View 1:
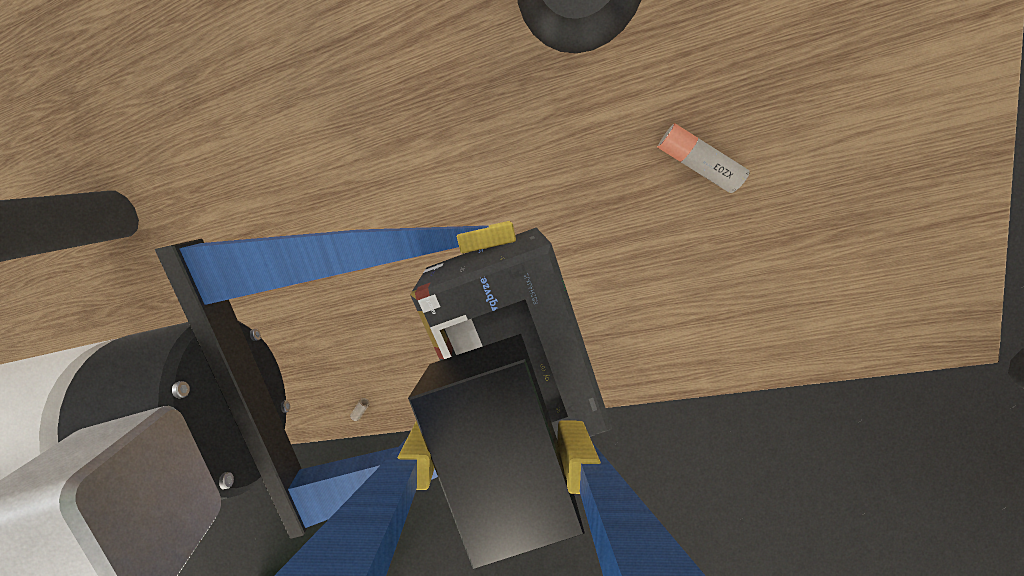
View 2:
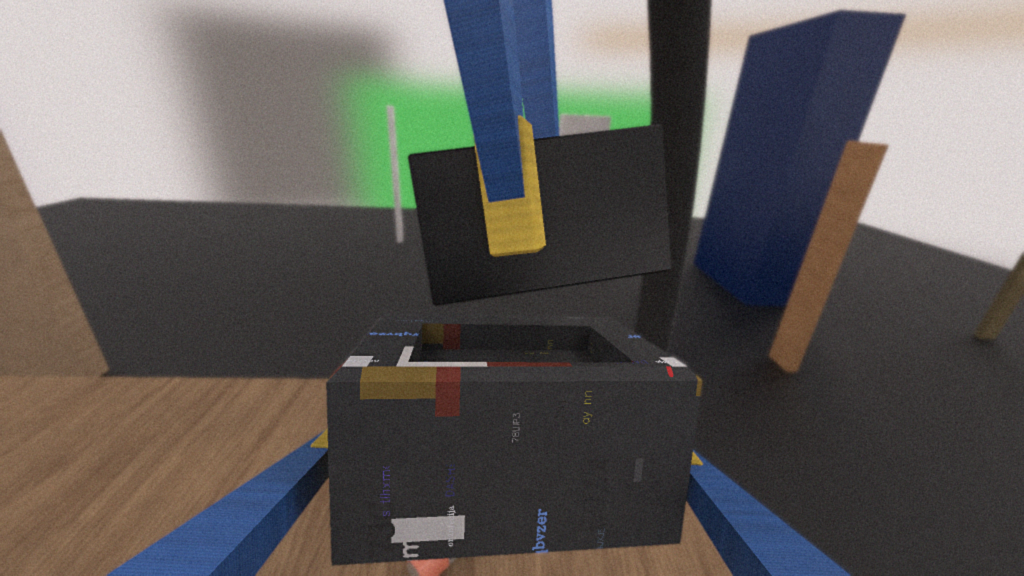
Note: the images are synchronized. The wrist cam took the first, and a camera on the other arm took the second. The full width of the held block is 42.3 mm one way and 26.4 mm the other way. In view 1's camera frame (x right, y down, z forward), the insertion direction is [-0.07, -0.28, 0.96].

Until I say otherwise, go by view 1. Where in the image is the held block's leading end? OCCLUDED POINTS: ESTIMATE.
(500, 418)
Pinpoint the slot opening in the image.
(506, 375)
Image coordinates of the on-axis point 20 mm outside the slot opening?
(510, 412)
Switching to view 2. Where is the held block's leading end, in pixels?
(541, 278)
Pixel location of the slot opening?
(515, 340)
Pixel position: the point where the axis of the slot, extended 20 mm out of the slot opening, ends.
(520, 250)
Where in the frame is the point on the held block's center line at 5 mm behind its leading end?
(538, 254)
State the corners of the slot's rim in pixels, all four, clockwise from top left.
(422, 323), (590, 325), (634, 362), (408, 361)
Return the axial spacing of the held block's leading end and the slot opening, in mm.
15 mm
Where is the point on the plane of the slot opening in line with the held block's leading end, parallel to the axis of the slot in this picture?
(537, 346)
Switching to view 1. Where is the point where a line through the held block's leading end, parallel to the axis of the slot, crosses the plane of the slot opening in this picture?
(498, 390)
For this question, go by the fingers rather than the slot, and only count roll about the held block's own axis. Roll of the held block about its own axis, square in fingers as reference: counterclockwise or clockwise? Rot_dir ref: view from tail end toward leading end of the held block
counterclockwise
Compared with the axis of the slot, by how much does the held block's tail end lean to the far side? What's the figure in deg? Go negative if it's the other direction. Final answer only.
-10
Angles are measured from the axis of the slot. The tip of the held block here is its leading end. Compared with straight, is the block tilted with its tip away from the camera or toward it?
It's tilted with its tip away from the camera.
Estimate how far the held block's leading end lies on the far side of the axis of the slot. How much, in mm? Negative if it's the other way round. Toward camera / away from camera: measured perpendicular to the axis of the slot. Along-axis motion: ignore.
5
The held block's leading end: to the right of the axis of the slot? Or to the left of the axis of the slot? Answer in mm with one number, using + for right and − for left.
-3
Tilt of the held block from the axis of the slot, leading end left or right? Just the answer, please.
right
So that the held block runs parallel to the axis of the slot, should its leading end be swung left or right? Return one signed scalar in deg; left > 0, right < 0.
2
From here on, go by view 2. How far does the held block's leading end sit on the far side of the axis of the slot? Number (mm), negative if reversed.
-3
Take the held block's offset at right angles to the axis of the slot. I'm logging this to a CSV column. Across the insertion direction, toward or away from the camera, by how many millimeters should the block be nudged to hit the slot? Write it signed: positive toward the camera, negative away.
-3
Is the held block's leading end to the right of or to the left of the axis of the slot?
right
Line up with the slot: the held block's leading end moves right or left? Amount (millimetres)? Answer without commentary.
left, 5 mm
